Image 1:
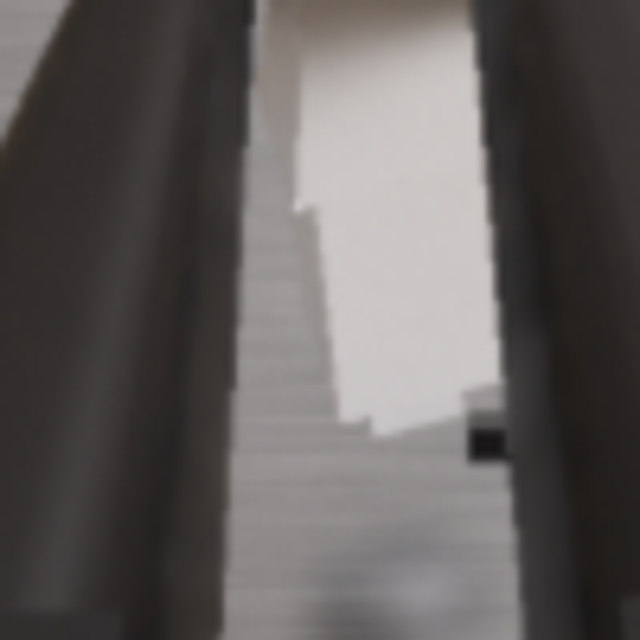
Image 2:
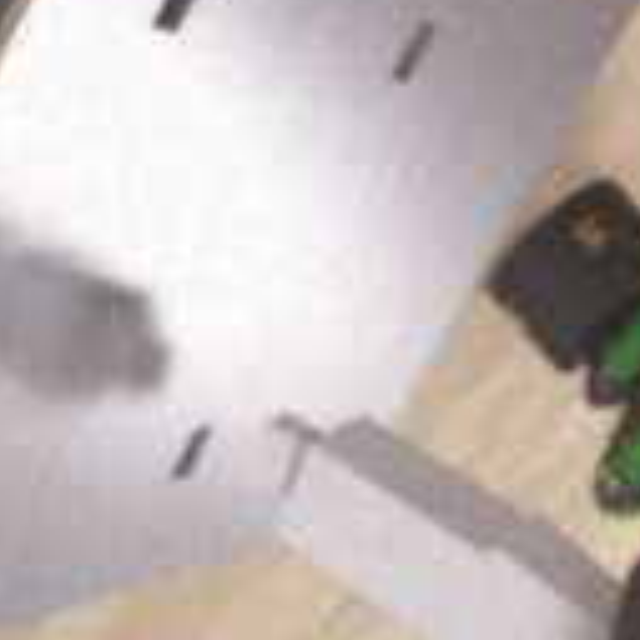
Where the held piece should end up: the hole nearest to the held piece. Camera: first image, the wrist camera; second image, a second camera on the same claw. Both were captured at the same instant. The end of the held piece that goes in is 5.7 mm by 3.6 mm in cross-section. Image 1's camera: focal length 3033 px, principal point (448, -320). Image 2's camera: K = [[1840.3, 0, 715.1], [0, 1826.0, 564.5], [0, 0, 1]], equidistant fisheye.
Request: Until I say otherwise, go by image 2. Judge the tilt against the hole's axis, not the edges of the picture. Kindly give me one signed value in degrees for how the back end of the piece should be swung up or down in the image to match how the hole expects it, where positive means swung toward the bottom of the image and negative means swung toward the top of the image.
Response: +3.1°
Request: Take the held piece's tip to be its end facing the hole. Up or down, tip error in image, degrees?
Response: Down 3.1°
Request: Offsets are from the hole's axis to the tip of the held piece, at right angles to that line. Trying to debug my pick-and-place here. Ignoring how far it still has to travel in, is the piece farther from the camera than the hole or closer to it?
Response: Closer
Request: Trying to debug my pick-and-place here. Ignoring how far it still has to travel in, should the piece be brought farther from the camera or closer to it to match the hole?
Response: Farther
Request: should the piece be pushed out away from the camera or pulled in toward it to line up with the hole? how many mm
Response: pushed out away from the camera, 5.3 mm
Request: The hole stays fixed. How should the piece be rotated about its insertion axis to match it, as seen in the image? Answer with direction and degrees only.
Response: clockwise 14.7 degrees
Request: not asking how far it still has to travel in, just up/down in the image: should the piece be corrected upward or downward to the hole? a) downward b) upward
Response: a
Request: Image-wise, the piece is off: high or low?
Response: High
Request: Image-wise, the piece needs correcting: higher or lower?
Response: Lower
